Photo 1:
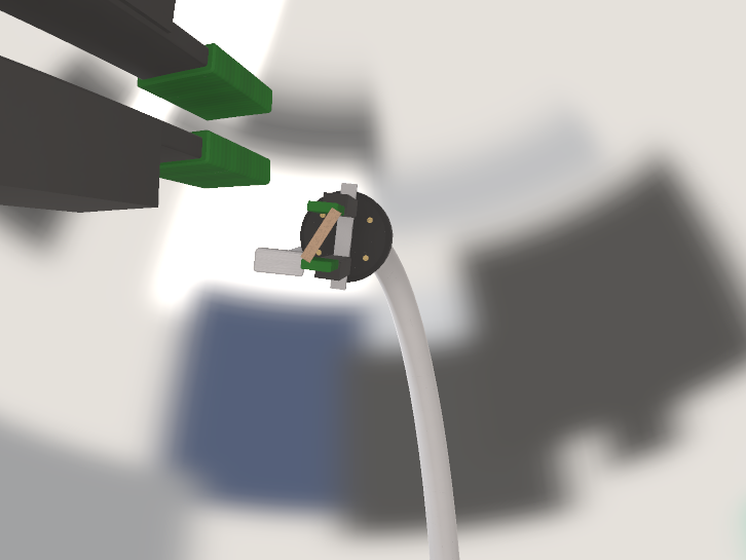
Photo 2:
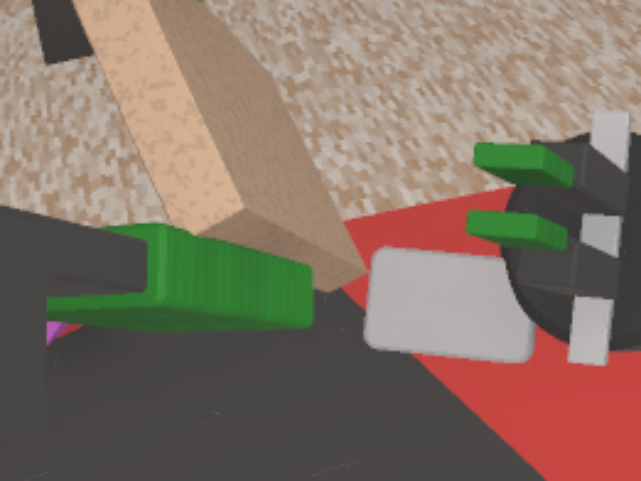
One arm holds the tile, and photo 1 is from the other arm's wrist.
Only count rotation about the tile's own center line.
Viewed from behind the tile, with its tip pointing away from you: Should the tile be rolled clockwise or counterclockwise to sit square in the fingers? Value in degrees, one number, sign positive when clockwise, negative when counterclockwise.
26
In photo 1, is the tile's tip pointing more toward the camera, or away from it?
toward
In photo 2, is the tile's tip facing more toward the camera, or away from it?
away
